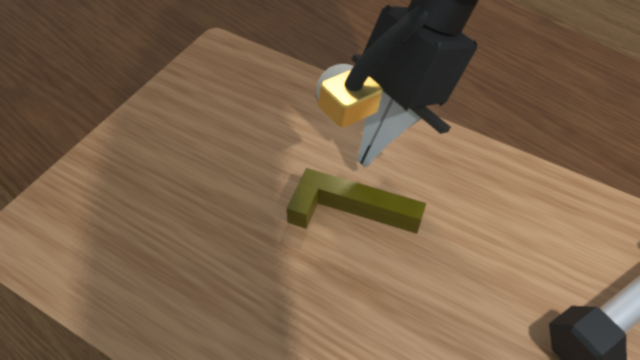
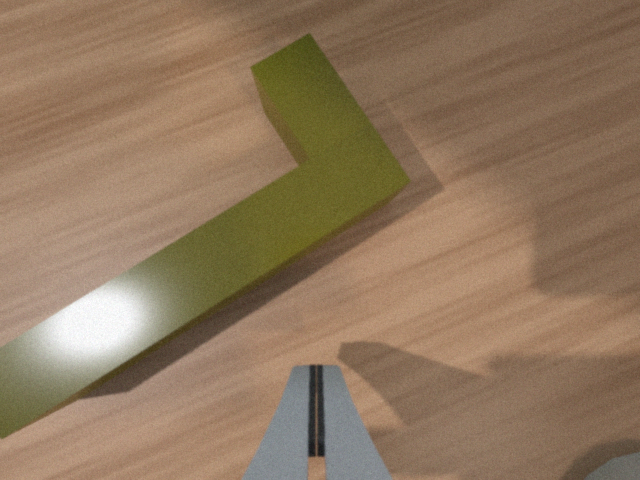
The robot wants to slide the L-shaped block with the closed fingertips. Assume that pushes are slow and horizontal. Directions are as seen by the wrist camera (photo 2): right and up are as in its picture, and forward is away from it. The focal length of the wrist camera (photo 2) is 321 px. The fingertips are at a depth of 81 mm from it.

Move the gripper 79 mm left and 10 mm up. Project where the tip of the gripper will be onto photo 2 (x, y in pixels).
(3, 330)

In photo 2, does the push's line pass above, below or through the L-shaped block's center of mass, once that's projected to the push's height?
Below it

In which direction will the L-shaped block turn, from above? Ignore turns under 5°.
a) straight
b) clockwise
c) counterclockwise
b
